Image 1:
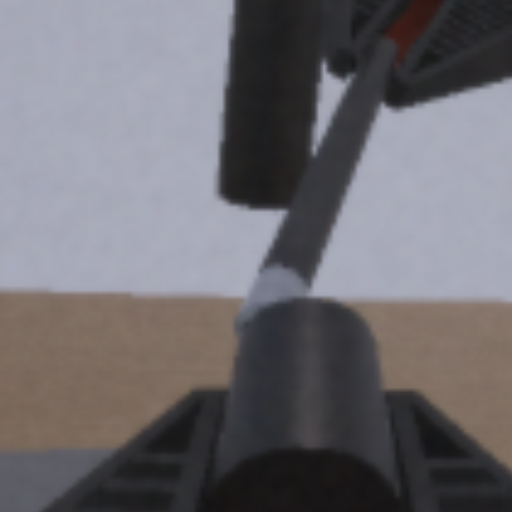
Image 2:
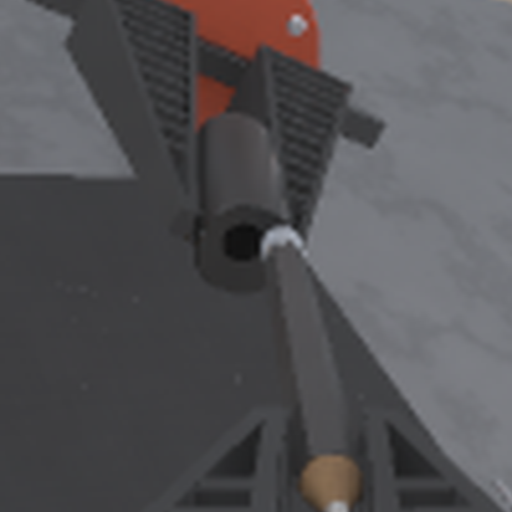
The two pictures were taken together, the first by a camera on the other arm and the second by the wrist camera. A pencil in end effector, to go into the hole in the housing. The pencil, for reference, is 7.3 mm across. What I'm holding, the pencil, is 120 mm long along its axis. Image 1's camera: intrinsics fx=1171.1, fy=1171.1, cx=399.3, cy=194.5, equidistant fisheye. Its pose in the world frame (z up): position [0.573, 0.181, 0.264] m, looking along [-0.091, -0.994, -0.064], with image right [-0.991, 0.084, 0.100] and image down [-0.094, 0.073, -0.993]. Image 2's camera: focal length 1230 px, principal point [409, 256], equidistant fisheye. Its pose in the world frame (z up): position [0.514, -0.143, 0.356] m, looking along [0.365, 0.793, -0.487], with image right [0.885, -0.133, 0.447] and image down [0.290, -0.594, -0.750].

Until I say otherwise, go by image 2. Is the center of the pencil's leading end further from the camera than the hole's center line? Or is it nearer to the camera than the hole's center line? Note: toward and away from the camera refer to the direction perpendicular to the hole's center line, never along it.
further

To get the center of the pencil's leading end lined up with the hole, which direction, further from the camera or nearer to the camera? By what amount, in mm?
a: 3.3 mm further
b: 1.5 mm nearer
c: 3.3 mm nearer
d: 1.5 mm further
b

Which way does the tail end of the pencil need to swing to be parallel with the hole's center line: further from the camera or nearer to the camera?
further

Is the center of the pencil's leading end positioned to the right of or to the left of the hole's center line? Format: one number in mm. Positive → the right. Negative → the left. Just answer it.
+7.0
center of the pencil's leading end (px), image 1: [261, 335]
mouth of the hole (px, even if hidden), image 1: [314, 360]
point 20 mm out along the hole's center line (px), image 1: [314, 311]
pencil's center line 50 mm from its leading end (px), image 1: [331, 170]
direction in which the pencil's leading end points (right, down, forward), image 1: [-0.12, 0.42, -0.90]
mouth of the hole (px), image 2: [243, 242]
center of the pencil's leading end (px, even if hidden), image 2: [281, 245]
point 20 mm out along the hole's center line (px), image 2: [251, 298]
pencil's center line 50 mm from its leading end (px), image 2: [296, 317]
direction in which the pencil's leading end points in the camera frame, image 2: [-0.14, -0.22, 0.96]
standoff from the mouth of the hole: 0.9 mm
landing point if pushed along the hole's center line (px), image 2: [281, 243]
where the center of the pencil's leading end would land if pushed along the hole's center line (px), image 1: [260, 337]

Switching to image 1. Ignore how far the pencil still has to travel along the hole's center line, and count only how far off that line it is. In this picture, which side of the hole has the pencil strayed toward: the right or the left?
It has strayed toward the left.

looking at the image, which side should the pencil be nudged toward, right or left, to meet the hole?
right
